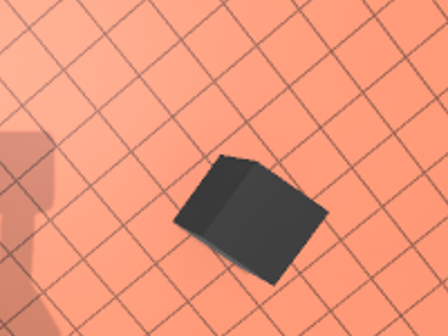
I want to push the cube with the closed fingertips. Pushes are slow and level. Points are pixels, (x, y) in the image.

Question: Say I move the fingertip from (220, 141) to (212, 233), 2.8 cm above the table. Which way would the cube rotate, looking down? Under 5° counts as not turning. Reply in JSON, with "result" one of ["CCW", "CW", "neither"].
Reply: {"result": "CCW"}
